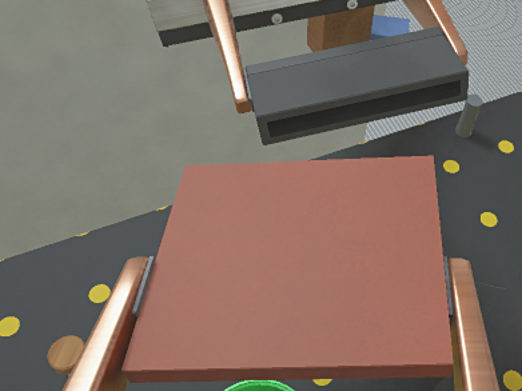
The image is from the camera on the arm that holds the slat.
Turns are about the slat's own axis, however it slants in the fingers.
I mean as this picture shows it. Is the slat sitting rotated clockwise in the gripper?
No
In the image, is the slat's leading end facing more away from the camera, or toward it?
Away
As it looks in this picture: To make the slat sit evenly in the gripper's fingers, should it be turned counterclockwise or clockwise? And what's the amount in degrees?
Clockwise, 3.2°
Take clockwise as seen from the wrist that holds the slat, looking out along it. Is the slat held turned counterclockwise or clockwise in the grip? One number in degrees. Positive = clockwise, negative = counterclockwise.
-3.2
